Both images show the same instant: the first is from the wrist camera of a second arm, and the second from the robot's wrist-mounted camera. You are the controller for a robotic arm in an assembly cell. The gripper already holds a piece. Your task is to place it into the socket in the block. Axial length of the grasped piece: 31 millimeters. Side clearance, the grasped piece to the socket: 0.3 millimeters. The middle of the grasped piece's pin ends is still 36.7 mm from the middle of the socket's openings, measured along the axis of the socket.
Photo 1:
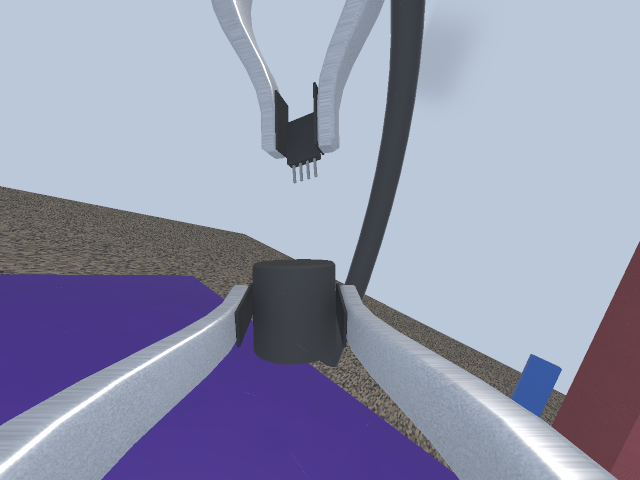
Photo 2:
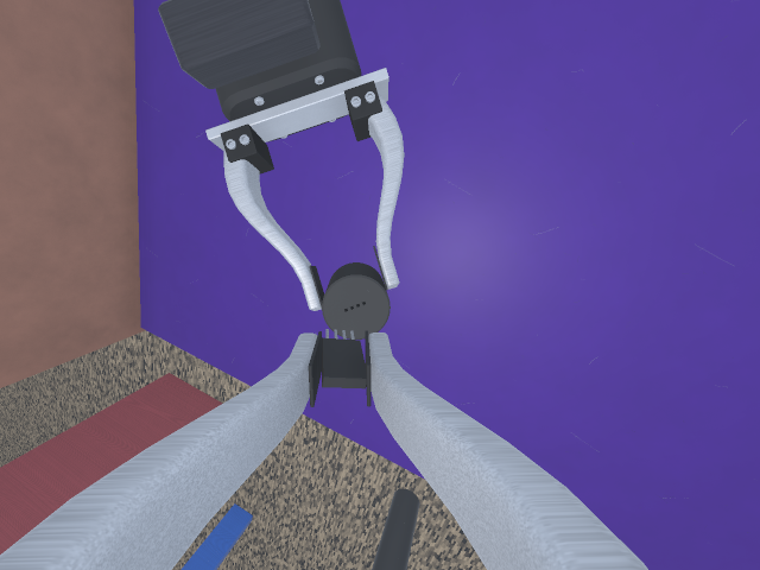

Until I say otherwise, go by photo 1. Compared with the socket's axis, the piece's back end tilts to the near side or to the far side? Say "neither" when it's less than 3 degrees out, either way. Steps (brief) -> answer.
Tip at [305, 179]
30 mm back along its center line: [301, 121]
If it were straight, that would be at [303, 112]
The difference has a component of 7.4 px to the far side
At about 1.05 px/mm, that's 7.4 / 1.05 = 7.0 mm
Its back end leans asin(7.0 / 30) = 13° that way, so its tip points to the near side
So: far side
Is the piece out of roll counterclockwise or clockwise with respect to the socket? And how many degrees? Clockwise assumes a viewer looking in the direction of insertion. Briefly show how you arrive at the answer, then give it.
Across its tip, its midline runs from [293, 183] to [317, 176]
Matched to the socket, that would run from [292, 180] to [318, 179]
So it's rolled about 30° clockwise
So: clockwise, 30 degrees
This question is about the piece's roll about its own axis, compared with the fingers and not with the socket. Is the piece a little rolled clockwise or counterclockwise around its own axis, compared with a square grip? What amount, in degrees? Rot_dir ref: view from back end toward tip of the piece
clockwise, 10 degrees
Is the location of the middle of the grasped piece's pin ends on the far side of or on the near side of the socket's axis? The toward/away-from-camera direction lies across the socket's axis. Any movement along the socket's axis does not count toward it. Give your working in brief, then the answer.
Photo 1: tip at [305, 179], socket at [294, 262]
Photo 2: tip at [339, 330], socket at [355, 306]
Let g be the gap along the axis, d the offset away from photo 1's camera, and s the offset to the right in photo 1
s ≈ 5.5 mm
In photo 1 it looks 36.3 mm out along the axis: 1.0 g + 0.09 d = 36.3
In photo 2 it looks 10.3 mm out along the axis: 0.32 g + 0.89 d + 0.33 s = 10.3
Solving: g = 36.6 mm, d = -3.6 mm
So: near side
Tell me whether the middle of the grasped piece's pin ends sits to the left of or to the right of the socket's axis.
right
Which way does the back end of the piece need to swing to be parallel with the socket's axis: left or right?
right
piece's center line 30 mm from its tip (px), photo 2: [345, 382]
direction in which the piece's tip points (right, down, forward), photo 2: [-0.13, -0.43, 0.89]
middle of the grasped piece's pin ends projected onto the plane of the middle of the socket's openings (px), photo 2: [343, 303]
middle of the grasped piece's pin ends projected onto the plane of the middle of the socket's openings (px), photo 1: [306, 262]
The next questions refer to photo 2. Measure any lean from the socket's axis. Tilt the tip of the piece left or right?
Right
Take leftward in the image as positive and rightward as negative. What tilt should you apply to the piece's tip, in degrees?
-7°
